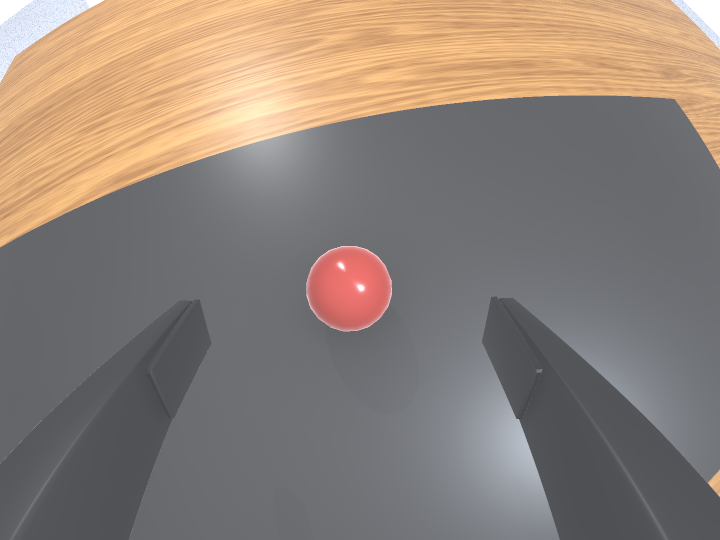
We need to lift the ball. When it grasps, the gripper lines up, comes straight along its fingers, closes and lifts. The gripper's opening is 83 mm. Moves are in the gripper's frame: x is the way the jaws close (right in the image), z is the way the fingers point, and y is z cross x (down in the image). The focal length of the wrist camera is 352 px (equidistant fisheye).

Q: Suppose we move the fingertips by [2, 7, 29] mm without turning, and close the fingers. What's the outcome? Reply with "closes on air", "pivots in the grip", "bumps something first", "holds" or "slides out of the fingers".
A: holds
